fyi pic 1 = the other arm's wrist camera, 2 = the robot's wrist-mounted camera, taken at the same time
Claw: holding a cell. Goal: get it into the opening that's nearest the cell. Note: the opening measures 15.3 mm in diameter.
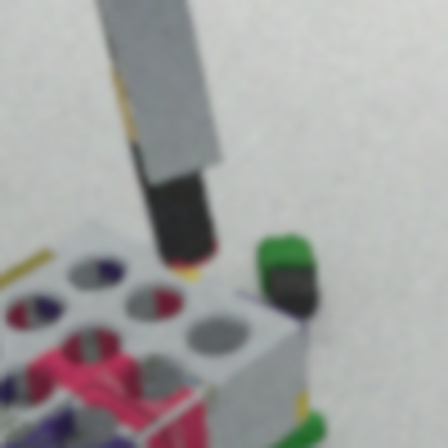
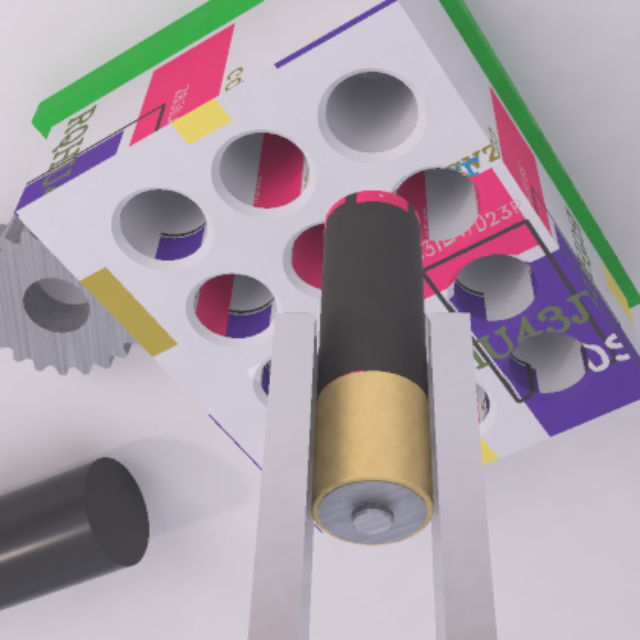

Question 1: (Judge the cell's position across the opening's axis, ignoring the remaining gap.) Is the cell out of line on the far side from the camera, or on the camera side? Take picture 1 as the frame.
On the camera side, 0.9 mm.

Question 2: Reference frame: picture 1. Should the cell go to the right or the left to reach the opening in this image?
The right

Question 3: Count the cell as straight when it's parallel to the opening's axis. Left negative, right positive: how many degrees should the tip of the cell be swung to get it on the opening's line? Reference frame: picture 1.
-7°

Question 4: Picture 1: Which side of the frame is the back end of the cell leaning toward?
Left

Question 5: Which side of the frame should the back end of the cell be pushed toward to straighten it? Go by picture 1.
Right
